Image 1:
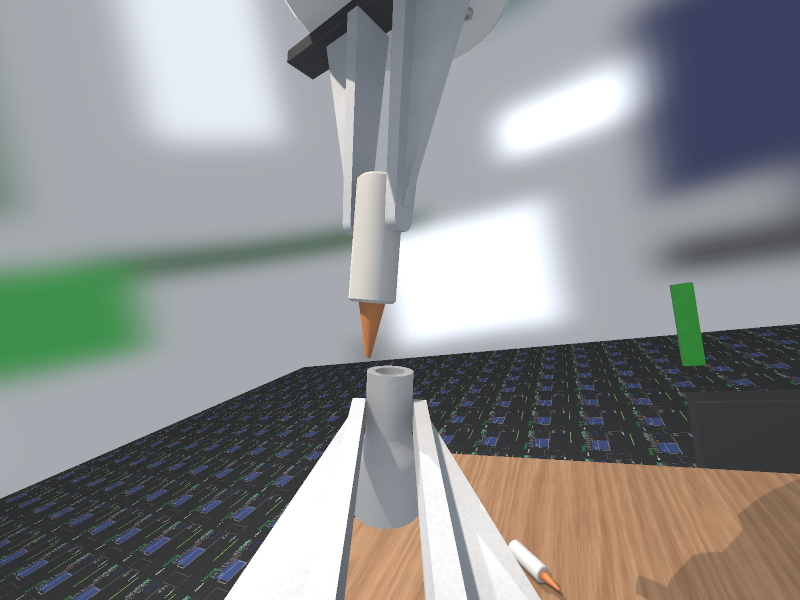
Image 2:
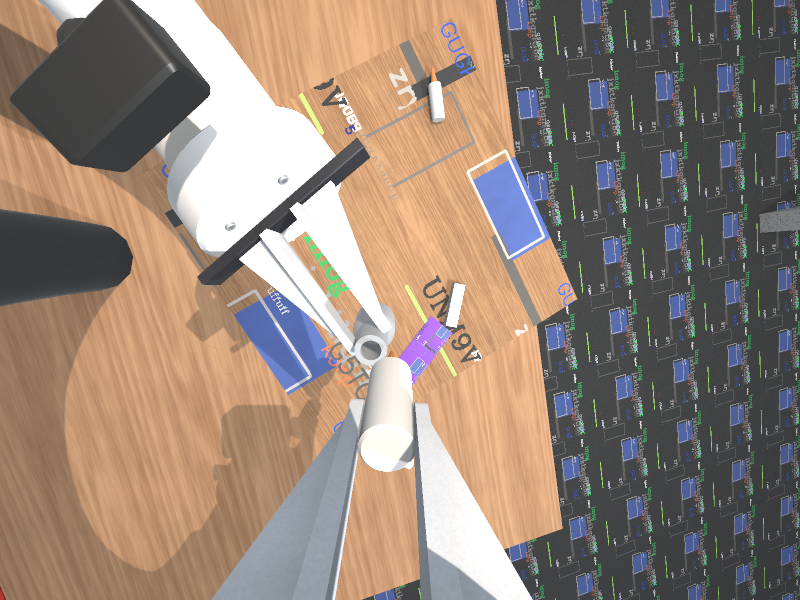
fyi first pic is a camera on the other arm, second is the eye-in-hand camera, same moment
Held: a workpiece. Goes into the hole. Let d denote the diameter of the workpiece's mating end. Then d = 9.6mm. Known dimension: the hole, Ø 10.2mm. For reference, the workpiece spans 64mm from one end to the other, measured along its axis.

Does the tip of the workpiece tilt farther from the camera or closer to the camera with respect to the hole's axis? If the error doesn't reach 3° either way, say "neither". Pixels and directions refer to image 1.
neither
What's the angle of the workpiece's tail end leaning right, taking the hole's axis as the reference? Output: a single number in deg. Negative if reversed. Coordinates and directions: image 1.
3
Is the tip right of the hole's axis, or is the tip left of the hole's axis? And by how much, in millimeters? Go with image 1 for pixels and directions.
Left, 7.9 mm
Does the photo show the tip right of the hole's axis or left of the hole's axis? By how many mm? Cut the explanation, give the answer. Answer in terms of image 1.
Left, 7.9 mm
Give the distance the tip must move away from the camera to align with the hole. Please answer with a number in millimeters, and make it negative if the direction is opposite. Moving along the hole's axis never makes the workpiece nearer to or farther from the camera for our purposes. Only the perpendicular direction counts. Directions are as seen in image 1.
-6.5
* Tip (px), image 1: [368, 357]
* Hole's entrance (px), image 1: [390, 370]
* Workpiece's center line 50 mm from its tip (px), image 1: [378, 218]
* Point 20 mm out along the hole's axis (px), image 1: [392, 312]
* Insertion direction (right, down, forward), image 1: [-0.03, 1.00, 0.04]
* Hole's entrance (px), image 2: [370, 350]
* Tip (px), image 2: [392, 352]
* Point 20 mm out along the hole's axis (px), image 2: [367, 369]
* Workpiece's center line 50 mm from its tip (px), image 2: [388, 420]
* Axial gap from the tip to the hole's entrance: 3.1 mm
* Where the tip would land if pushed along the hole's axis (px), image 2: [392, 350]
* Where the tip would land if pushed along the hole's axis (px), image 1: [367, 366]
